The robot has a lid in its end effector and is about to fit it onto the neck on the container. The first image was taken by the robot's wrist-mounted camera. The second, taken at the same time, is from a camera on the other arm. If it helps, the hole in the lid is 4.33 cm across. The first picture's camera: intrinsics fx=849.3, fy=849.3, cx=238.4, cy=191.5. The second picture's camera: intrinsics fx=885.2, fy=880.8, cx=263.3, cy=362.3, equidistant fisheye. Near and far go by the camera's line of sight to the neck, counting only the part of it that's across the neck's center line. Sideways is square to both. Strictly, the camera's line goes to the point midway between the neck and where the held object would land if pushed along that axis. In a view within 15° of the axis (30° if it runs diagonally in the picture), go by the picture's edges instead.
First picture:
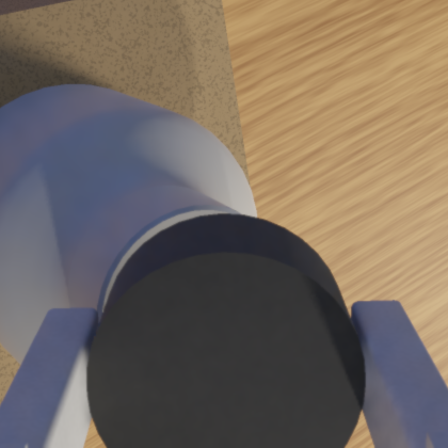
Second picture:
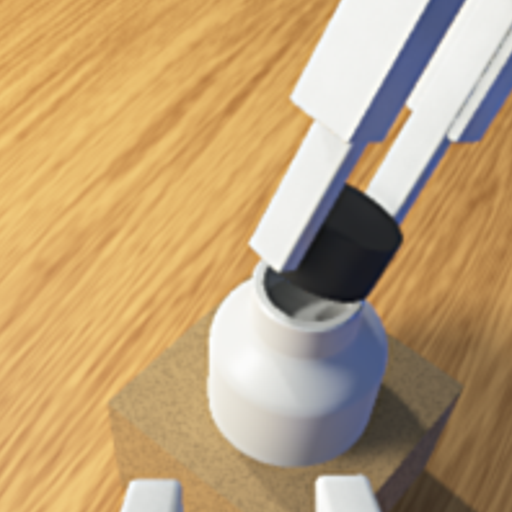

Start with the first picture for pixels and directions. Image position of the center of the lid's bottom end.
(225, 328)

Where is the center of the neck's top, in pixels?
(195, 305)

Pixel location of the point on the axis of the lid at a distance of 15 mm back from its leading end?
(226, 362)

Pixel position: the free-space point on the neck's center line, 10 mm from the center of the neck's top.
(218, 322)

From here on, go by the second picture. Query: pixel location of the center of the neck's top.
(309, 284)

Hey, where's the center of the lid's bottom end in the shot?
(313, 261)

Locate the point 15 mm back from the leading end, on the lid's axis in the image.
(333, 228)

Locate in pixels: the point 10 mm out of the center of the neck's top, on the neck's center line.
(312, 266)

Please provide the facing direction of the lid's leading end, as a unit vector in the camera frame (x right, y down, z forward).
[-0.42, 0.71, 0.56]

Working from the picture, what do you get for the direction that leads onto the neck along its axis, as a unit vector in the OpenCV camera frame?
[-0.07, 0.55, 0.83]

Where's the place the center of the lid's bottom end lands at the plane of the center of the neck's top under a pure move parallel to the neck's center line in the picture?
(310, 283)

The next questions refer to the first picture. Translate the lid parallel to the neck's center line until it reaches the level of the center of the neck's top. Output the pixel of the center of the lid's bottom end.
(195, 305)

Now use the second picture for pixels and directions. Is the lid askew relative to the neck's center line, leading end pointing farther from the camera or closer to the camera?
Closer

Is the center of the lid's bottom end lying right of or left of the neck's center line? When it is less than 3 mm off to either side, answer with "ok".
ok

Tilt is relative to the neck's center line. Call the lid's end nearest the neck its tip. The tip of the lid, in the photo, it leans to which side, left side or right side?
left

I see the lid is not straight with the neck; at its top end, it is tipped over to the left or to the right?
It is tipped to the right.

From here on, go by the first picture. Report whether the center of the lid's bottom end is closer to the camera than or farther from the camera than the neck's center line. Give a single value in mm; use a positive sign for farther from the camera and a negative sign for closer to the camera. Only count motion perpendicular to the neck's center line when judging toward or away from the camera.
0.0
